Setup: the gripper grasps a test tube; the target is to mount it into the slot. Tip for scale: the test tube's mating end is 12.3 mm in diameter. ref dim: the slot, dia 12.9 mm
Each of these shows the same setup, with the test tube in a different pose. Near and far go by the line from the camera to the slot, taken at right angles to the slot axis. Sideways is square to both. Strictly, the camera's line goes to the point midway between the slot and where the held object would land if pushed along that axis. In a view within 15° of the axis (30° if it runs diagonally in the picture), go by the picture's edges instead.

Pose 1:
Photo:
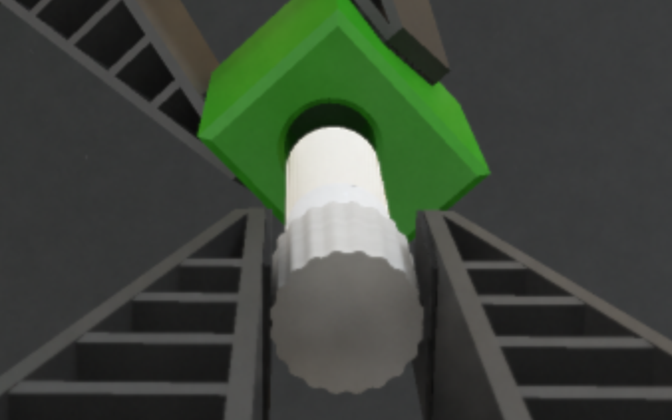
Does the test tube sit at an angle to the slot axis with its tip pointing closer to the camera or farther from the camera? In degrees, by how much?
0.0°
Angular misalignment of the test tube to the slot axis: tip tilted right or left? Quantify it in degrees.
0.0°
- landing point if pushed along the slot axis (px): [330, 149]
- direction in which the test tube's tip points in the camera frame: [0.00, -0.31, 0.95]

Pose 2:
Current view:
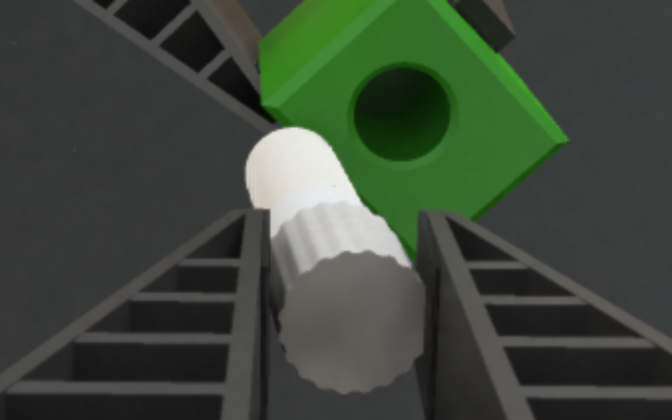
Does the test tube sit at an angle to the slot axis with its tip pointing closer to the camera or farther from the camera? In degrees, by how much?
1.4° closer
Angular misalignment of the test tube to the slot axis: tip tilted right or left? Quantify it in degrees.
5.3° left
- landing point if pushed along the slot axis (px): [290, 169]
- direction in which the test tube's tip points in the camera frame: [-0.13, -0.30, 0.94]

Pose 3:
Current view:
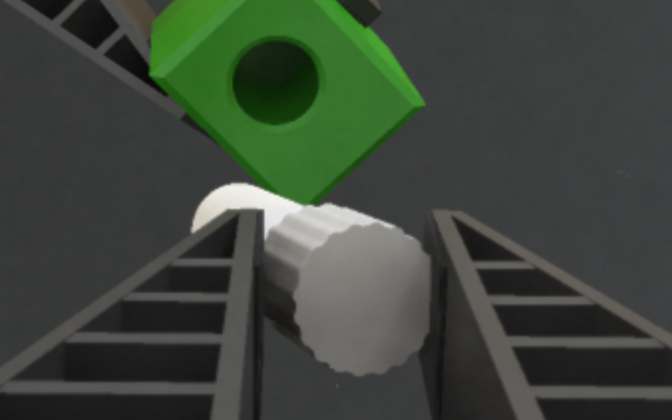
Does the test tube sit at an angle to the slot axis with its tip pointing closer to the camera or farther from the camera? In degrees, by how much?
9.0° farther
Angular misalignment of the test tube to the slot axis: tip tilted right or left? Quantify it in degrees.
14.4° left
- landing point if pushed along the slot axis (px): [227, 170]
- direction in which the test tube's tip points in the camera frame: [-0.29, -0.11, 0.95]

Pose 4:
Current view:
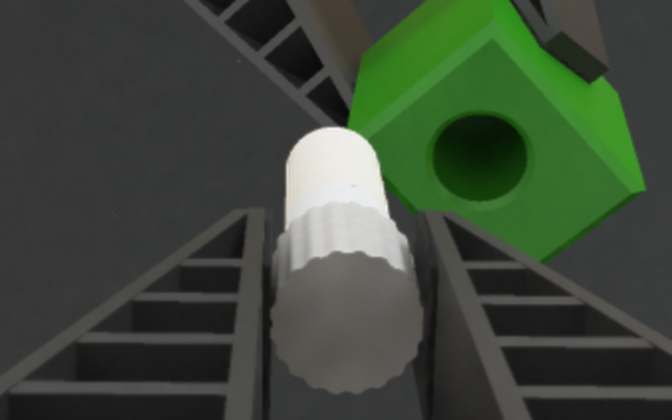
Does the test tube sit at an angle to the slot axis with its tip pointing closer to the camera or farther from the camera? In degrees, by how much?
5.9° farther
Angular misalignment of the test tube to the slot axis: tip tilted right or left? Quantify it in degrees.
6.1° left
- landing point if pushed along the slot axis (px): [336, 151]
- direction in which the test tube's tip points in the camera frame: [0.00, -0.31, 0.95]

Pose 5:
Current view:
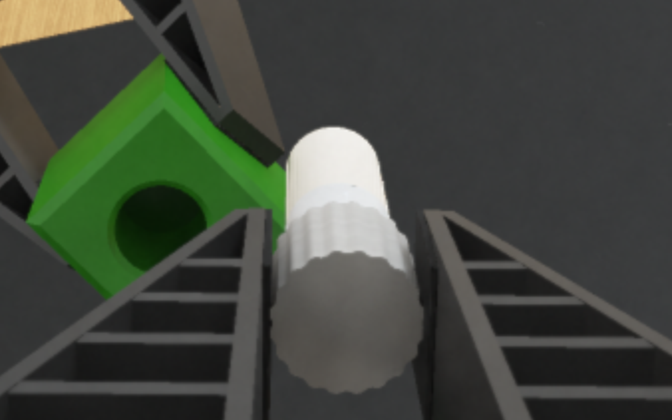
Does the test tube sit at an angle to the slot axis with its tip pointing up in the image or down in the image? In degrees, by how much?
3.9° up
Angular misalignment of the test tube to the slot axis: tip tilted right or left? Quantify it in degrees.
4.5° right
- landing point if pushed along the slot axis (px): [326, 157]
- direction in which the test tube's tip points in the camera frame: [0.00, -0.31, 0.95]

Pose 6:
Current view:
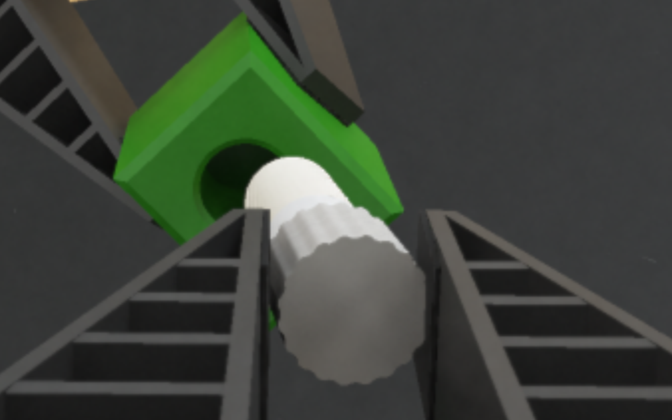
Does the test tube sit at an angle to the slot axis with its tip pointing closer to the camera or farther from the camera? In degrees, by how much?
3.4° farther
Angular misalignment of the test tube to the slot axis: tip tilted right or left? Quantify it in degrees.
4.9° left
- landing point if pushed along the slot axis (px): [286, 180]
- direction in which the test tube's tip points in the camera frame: [-0.13, -0.20, 0.97]

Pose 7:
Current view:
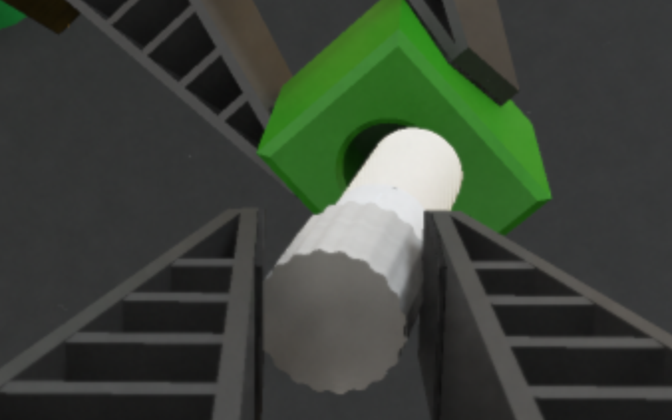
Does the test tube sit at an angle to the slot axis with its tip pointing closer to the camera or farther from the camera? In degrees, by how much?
0.4° closer
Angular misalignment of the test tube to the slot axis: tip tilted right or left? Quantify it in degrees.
9.4° right
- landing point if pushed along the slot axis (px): [416, 153]
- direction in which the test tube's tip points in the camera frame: [0.25, -0.30, 0.92]

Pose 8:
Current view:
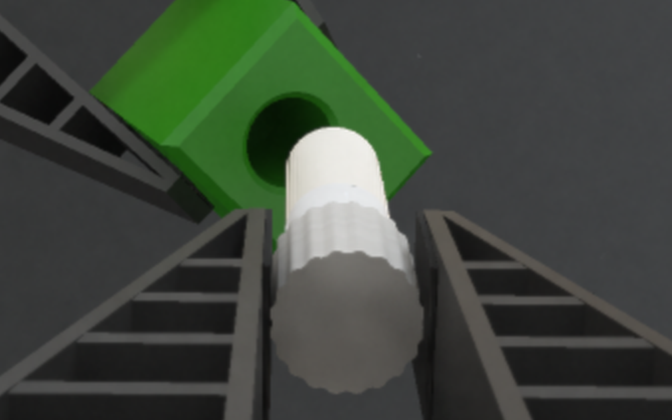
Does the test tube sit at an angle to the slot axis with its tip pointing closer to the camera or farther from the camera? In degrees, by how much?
17.4° farther
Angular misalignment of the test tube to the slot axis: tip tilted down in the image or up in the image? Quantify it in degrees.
14.0° up
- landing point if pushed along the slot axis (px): [302, 152]
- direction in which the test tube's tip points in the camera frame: [0.00, -0.31, 0.95]
